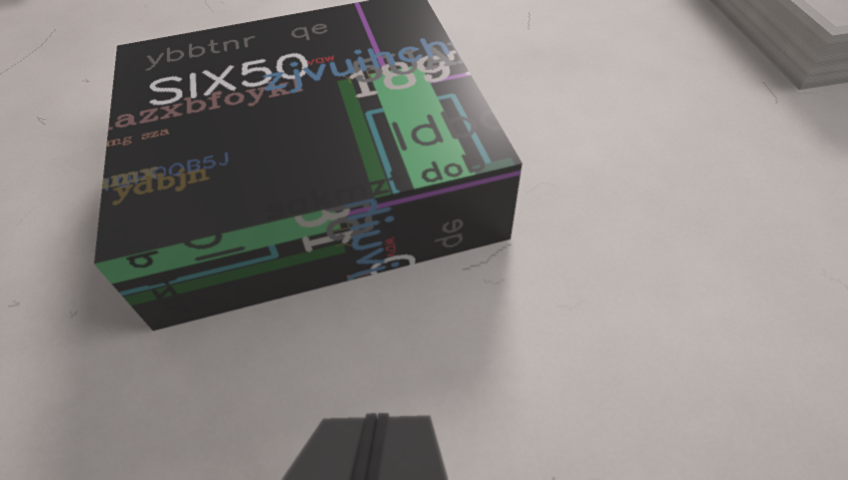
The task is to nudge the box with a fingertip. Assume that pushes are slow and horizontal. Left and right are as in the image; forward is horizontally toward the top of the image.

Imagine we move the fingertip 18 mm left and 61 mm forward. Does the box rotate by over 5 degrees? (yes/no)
no

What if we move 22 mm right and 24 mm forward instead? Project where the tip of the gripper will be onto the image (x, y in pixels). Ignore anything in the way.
[497, 321]
